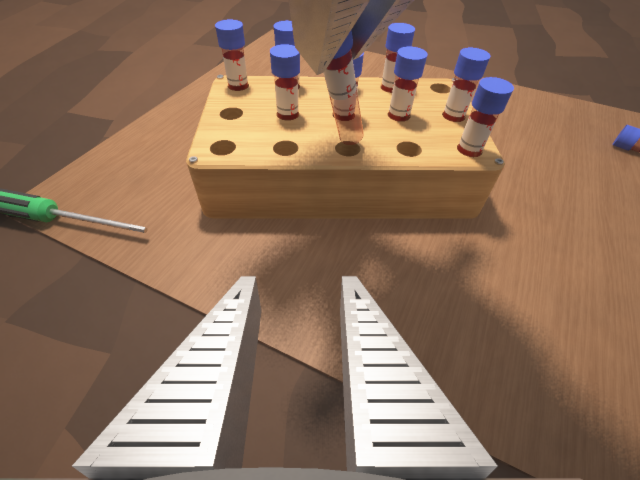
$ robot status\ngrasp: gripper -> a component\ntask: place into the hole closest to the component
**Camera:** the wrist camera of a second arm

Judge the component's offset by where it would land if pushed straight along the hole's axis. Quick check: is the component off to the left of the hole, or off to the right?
It's off to the right.

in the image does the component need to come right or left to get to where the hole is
left

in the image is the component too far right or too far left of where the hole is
too far right

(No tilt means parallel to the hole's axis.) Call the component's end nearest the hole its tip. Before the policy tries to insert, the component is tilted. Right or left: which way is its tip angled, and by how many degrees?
Right, 12 degrees

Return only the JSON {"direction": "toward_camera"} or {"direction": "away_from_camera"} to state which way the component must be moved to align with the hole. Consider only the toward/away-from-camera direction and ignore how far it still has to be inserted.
{"direction": "toward_camera"}

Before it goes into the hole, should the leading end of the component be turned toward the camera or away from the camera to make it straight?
toward

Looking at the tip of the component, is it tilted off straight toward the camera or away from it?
Away

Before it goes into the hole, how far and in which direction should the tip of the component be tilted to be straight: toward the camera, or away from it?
16° toward the camera
